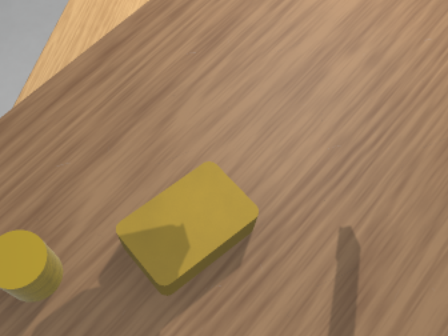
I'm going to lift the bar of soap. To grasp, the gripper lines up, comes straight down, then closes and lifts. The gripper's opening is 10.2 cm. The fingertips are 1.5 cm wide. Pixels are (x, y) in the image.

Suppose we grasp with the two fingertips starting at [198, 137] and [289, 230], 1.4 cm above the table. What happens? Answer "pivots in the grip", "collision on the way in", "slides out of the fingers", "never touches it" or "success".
never touches it
